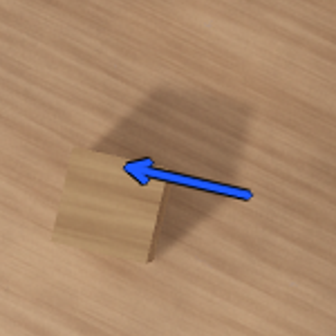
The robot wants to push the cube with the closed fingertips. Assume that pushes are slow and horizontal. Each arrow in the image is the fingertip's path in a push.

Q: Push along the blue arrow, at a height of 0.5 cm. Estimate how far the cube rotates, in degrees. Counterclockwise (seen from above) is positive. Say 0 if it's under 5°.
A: 32
